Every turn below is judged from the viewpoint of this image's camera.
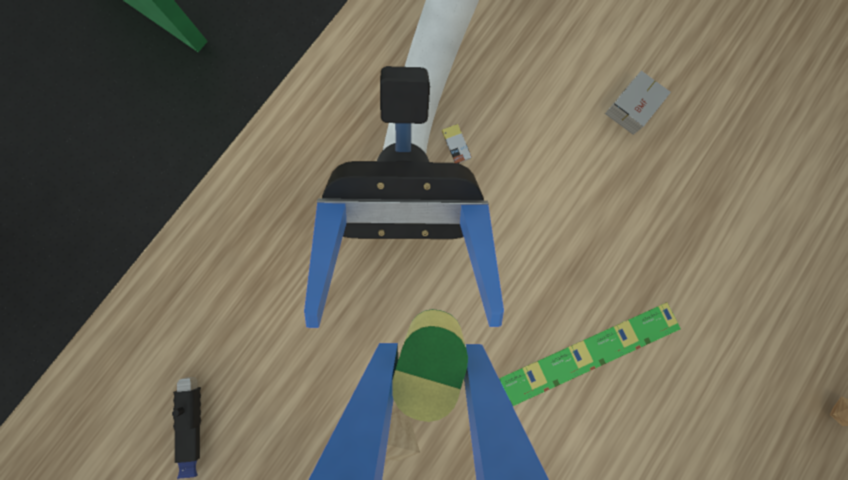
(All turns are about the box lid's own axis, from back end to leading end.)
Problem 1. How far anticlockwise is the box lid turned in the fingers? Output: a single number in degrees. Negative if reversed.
-15

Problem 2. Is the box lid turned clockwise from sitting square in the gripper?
yes
